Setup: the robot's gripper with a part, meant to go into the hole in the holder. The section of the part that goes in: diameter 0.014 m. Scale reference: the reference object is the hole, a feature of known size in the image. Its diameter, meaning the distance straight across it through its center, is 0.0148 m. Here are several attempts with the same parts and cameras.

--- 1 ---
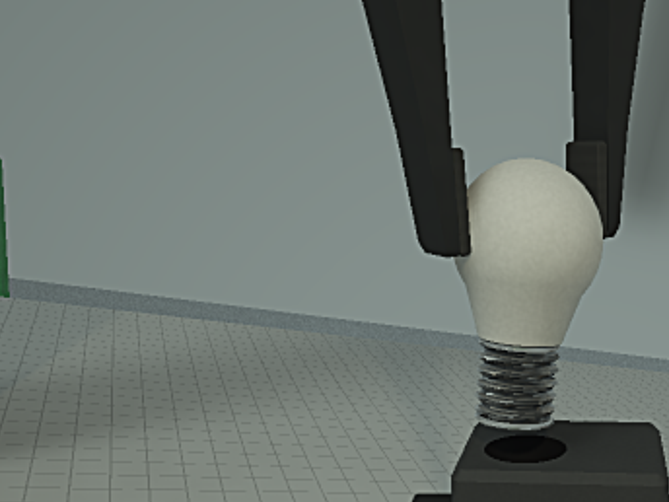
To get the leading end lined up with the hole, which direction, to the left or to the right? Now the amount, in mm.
2 mm right

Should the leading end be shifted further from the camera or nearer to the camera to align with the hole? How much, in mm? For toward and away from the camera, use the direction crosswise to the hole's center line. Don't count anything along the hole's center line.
2 mm further

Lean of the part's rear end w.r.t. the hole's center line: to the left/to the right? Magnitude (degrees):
5 degrees right

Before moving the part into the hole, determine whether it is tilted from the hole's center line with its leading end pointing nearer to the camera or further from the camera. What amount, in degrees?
3 degrees nearer

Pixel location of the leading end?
(513, 420)

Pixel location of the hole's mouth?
(525, 448)

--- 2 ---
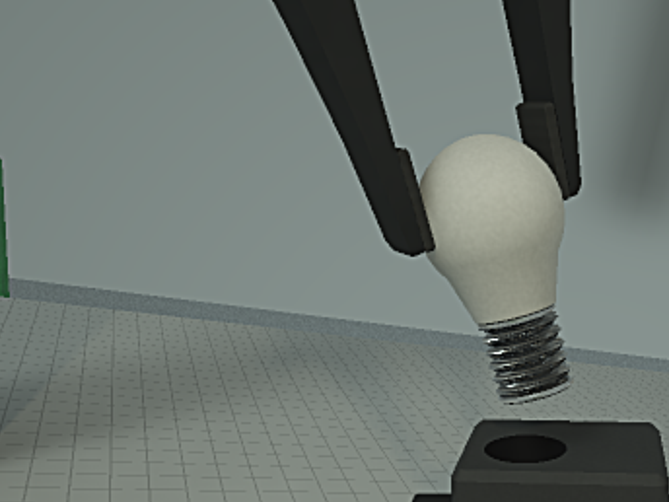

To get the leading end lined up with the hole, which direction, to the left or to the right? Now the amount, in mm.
2 mm left

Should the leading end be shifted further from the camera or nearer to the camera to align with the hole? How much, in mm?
1 mm nearer

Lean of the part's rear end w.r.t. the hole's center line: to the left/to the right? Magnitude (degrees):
14 degrees left

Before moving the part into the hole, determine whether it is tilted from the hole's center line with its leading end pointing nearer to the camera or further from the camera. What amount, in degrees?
3 degrees nearer

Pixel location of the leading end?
(536, 391)

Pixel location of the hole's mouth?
(525, 448)
